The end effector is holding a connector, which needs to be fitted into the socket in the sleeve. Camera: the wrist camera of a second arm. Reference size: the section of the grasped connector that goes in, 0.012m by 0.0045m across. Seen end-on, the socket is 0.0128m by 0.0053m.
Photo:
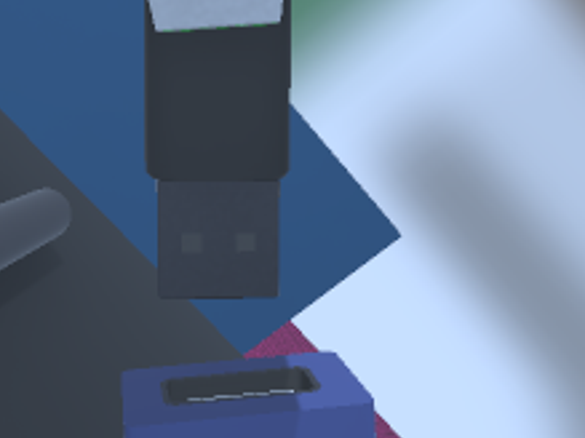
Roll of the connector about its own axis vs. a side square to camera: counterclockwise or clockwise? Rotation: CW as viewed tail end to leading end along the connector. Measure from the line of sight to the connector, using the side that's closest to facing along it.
counterclockwise
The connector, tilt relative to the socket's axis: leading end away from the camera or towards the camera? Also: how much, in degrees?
1° away
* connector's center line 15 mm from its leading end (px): x=217, y=146
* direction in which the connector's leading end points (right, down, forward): [0.00, 0.99, 0.12]
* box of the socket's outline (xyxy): [166, 368, 316, 403]
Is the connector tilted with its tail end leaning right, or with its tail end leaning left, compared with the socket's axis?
right
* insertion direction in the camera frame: [0.07, 0.99, 0.09]
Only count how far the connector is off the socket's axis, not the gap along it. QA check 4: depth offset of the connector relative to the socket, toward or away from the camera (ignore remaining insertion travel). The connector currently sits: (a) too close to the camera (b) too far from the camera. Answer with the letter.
b
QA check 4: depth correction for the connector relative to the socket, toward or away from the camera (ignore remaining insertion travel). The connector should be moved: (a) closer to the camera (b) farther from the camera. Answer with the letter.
a
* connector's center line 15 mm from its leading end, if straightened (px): x=206, y=146
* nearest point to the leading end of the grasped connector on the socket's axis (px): x=234, y=322
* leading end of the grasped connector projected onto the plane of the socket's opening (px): x=220, y=348
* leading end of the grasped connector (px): x=216, y=292
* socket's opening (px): x=238, y=385
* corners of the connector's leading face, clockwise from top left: x=157, y=287, x=272, y=286, x=279, y=298, x=157, y=299
